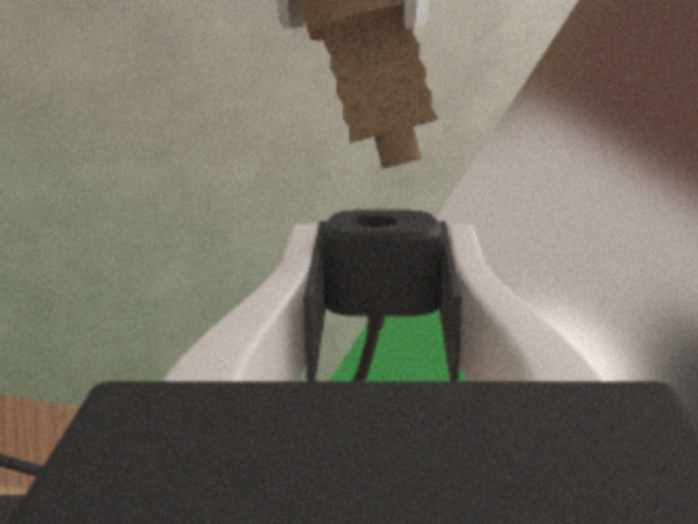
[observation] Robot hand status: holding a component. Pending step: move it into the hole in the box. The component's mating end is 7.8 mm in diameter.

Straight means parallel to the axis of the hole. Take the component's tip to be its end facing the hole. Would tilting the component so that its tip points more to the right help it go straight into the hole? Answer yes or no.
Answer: no

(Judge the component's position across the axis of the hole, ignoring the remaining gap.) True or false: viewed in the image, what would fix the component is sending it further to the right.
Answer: False

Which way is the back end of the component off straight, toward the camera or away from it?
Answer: Away from the camera, by 10°.

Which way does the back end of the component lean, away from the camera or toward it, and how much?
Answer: Away from the camera, 10 degrees.
